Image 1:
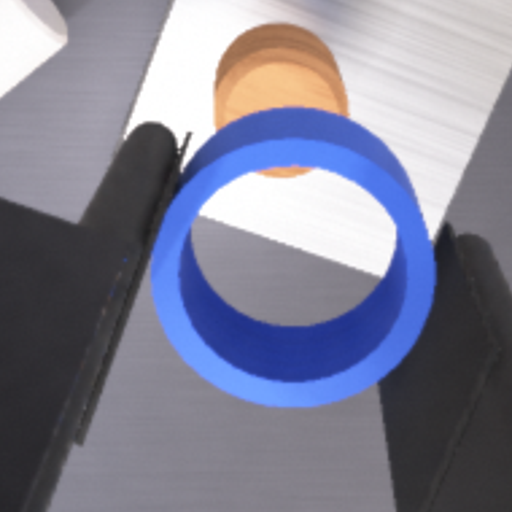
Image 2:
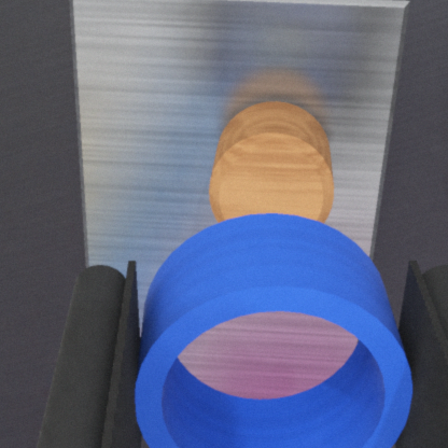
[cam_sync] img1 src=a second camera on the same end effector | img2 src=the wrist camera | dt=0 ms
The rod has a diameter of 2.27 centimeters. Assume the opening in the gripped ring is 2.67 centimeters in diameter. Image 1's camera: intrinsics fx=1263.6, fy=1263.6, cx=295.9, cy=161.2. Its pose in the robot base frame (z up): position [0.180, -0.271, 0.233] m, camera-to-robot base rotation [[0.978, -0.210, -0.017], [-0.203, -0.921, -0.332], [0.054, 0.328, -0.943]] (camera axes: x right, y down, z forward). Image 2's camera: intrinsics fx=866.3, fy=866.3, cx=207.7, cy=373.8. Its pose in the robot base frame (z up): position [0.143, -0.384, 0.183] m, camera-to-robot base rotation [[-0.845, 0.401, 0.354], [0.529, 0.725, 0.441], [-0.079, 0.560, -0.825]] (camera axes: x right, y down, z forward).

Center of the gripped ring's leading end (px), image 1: x=293, y=230
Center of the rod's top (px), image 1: x=281, y=118
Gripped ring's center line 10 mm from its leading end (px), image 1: x=293, y=255
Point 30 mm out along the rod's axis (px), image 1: x=290, y=180
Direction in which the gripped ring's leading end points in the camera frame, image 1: [0.00, -0.25, 0.97]
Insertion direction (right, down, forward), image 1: [-0.05, -0.33, 0.94]
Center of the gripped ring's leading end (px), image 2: x=265, y=322
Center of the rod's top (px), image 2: x=271, y=198
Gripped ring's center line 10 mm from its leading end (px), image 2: x=269, y=366
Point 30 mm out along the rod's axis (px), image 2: x=267, y=276
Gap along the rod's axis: 45.8 mm
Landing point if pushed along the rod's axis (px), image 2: x=271, y=192
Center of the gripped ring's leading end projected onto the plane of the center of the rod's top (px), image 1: x=278, y=124
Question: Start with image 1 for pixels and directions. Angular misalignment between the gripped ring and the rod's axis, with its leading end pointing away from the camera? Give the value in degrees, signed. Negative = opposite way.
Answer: 5
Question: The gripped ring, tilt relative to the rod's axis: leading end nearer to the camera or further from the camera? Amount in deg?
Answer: 5° further
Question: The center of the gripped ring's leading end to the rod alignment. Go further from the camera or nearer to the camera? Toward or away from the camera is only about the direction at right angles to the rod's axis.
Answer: Nearer
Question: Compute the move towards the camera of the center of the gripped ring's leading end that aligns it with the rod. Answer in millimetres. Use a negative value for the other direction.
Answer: 1.0
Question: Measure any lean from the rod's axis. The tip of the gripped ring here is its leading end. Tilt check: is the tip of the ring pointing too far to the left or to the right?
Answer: right
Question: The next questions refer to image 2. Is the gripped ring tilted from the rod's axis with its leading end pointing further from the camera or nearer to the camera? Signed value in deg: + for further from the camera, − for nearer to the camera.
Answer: -3
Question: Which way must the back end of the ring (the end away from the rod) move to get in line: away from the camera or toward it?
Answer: Toward it
